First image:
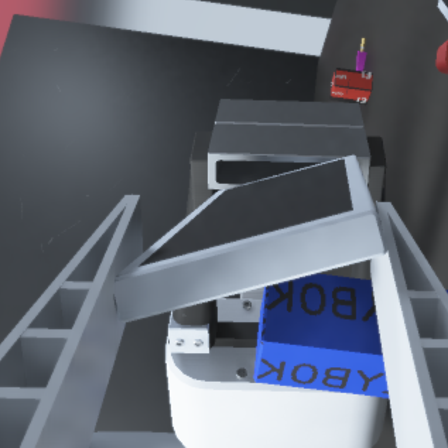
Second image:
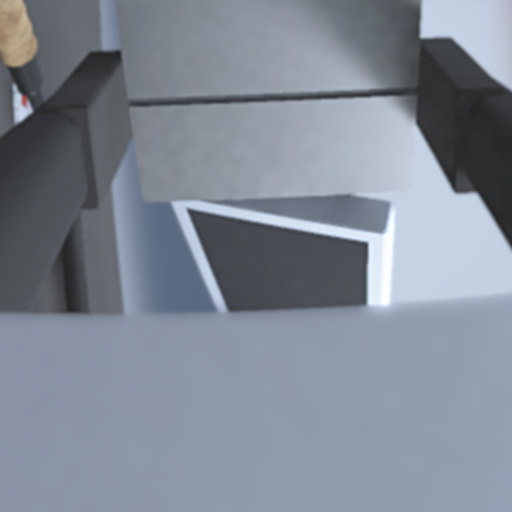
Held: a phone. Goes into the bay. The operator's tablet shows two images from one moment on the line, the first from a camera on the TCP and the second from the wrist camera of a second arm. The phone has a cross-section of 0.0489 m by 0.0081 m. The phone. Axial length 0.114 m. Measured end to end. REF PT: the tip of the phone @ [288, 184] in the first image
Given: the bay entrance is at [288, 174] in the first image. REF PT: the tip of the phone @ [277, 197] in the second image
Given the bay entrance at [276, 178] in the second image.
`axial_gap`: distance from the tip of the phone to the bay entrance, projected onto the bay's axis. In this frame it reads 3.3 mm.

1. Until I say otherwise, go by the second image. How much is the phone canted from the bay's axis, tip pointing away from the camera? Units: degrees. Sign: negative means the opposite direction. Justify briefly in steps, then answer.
Tip at [277, 197]
50 mm back along its center line: [295, 290]
If it were straight, that would be at [285, 356]
The difference has a component of 54.1 px away from the camera
At about 2.73 px/mm, that's 54.1 / 2.73 = 19.8 mm
Its tail end leans asin(19.8 / 50) = 23° that way, so its tip points towards the camera
Final answer: -23
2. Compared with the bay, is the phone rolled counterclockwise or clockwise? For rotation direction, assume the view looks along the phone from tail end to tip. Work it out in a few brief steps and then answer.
Across its tip, its midline runs from [172, 177] to [388, 216]
Matched to the bay, that would run from [166, 206] to [389, 185]
So it's rolled about 18° counterclockwise
Final answer: Counterclockwise
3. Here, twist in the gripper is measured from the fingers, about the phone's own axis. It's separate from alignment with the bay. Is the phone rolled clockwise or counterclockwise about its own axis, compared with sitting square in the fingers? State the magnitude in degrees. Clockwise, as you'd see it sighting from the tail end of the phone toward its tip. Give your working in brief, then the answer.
Across its tip, its midline runs from [172, 177] to [388, 216]
Square in the fingers, that would run from [166, 205] to [389, 187]
So it's rolled about 17° counterclockwise
Final answer: Counterclockwise, 17°
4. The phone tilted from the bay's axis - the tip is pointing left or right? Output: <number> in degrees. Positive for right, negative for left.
-4
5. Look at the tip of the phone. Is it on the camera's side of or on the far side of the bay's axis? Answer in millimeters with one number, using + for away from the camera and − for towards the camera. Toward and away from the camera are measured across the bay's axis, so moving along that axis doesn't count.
-2.1
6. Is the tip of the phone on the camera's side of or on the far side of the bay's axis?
Camera's side
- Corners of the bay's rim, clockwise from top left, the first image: [215, 159], [363, 164], [361, 187], [215, 183]
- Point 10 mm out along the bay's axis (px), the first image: [288, 189]
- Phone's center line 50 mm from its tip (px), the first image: [276, 208]
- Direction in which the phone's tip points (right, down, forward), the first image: [0.06, 0.04, 1.00]
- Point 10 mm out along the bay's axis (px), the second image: [278, 216]
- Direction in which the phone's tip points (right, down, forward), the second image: [-0.06, -0.64, -0.77]
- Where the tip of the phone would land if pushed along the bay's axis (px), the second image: [276, 184]
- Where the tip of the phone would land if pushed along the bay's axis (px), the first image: [288, 179]
